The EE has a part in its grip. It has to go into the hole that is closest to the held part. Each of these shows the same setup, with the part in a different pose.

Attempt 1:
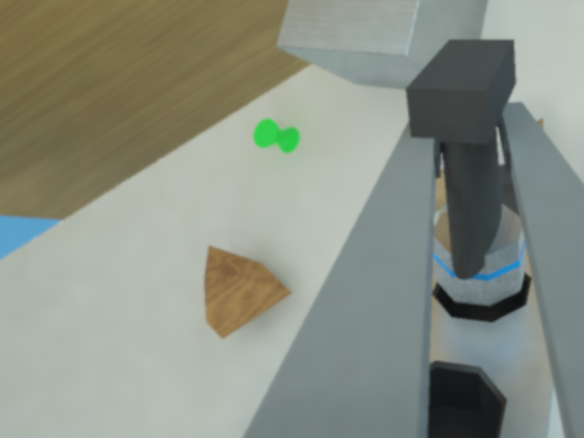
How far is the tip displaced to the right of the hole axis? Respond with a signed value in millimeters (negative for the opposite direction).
0.0
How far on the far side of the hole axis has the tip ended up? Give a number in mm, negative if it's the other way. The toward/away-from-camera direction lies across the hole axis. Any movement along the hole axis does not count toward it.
0.2

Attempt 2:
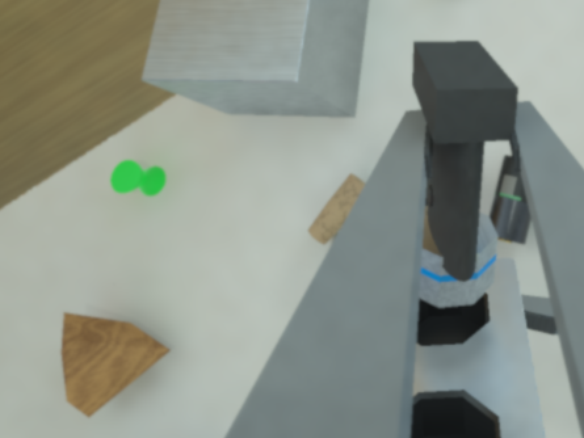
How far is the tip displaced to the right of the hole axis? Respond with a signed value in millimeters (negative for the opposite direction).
2.2
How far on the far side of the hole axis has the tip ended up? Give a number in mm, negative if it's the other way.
-0.3

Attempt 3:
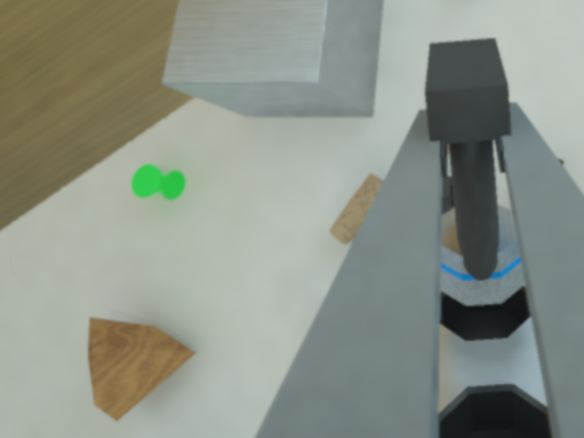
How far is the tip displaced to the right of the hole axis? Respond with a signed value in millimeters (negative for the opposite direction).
0.1
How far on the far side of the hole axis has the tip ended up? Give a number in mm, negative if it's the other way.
-0.3
